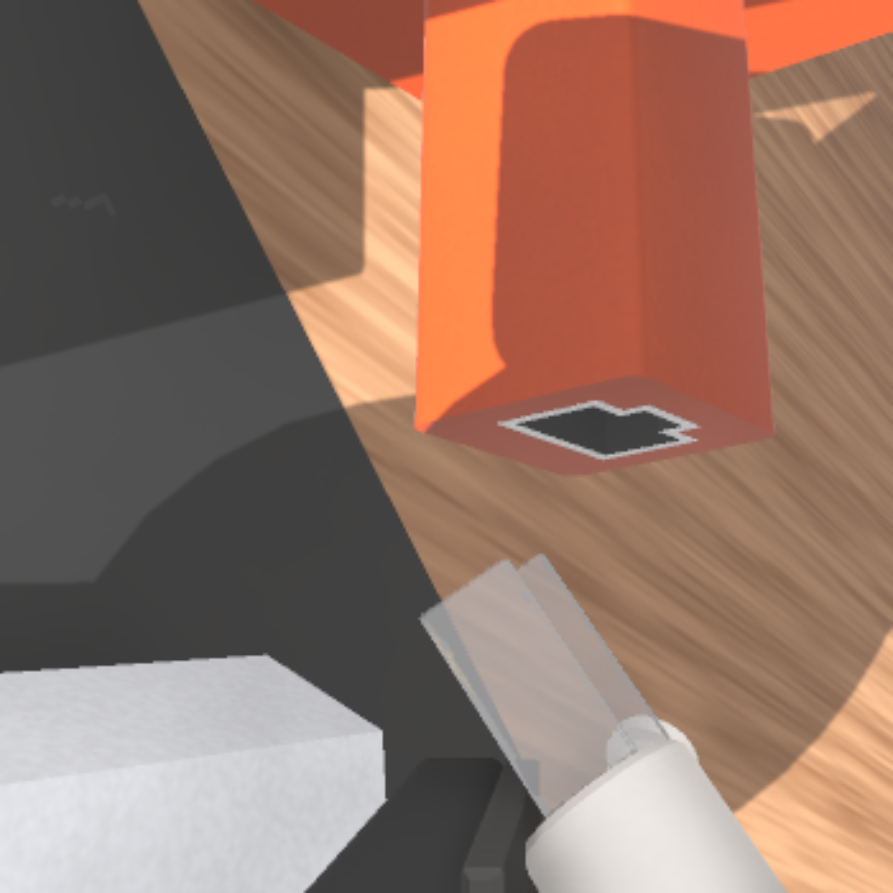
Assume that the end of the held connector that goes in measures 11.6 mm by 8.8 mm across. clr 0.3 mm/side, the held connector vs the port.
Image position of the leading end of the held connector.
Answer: [477, 608]
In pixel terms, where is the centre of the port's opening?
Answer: [600, 431]
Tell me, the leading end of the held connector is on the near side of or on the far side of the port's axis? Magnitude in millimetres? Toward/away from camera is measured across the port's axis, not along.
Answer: Near side, 7.3 mm
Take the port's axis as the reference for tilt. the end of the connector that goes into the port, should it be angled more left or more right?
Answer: right
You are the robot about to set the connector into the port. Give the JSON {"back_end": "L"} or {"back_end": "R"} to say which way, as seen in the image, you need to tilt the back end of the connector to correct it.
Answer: {"back_end": "L"}
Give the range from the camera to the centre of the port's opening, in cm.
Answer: 10.9 cm
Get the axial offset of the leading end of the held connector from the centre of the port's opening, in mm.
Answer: 14.1 mm
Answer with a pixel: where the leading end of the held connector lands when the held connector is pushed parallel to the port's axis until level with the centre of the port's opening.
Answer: [479, 406]
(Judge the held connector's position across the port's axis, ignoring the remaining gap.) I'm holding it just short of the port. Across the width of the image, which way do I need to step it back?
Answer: To the right.
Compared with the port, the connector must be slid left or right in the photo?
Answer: Right
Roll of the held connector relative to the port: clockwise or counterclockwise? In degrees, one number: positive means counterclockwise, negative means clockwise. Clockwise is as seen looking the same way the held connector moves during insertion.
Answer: -30
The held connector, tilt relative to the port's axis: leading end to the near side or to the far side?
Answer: Far side
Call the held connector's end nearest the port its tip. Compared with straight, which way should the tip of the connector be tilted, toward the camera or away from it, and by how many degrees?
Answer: Toward the camera, 10°
